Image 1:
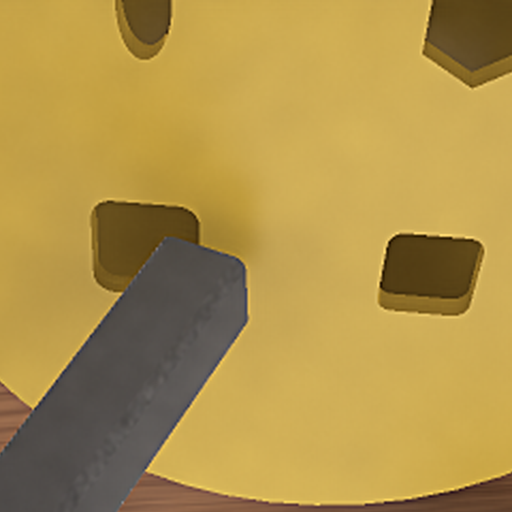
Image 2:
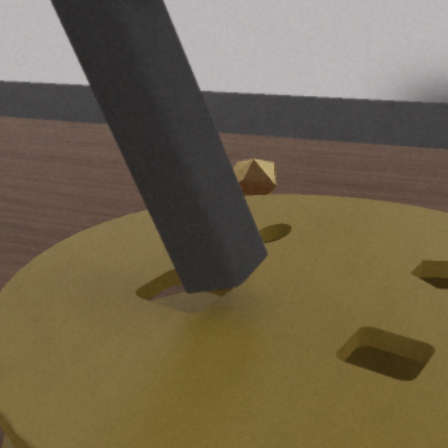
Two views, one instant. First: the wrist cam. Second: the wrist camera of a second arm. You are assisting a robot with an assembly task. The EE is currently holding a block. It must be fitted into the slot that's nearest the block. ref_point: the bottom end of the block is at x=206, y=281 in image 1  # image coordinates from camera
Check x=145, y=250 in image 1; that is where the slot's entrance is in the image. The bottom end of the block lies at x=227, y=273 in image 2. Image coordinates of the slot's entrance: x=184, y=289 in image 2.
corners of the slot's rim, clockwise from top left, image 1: x=89, y=199, x=200, y=208, x=196, y=299, x=94, y=290
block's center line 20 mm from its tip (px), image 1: x=143, y=367
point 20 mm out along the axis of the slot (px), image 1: x=124, y=328
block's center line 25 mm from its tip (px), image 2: x=179, y=165
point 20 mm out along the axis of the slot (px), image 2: x=183, y=204
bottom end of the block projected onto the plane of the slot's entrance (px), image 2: x=226, y=301
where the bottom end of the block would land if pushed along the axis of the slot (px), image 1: x=211, y=255

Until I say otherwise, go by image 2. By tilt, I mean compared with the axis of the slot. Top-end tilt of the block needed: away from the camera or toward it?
The top end needs tilting 5° toward the camera.

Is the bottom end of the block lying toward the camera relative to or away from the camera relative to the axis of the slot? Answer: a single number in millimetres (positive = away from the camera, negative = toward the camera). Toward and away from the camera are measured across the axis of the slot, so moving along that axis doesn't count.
-6.1

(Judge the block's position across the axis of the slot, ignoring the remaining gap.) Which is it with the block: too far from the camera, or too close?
Too close to the camera, 6.1 mm.

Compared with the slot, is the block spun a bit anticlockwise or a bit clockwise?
anticlockwise

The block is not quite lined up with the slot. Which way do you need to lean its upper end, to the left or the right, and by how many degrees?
To the right, 23°

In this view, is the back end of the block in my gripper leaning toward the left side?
Yes

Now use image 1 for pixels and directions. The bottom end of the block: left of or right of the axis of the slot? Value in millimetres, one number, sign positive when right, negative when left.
10.8

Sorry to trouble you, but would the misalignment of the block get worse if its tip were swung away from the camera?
No

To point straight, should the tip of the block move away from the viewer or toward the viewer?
away
